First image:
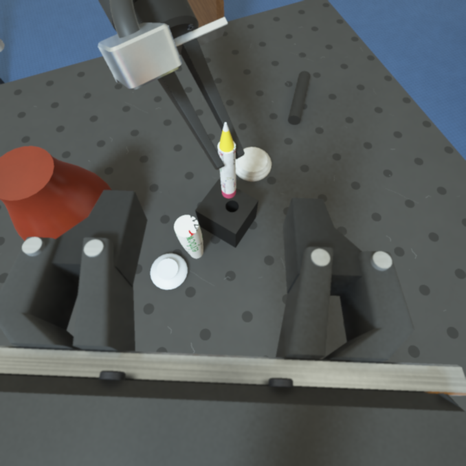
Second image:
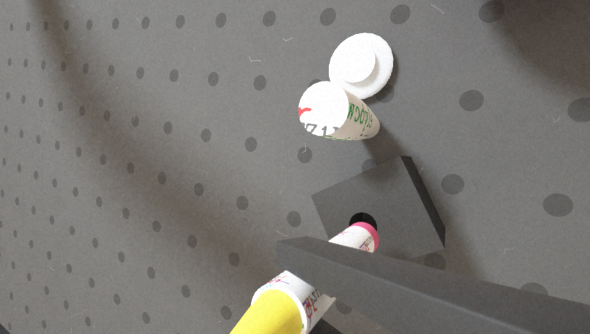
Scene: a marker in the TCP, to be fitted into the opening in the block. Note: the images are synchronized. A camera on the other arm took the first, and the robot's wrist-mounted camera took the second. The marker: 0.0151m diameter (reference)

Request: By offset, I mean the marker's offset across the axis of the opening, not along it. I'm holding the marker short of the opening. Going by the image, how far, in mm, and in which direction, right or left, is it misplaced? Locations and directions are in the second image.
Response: 6.0 mm, right
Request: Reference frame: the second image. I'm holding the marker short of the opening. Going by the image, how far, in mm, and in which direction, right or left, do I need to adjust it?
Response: 6.0 mm, left
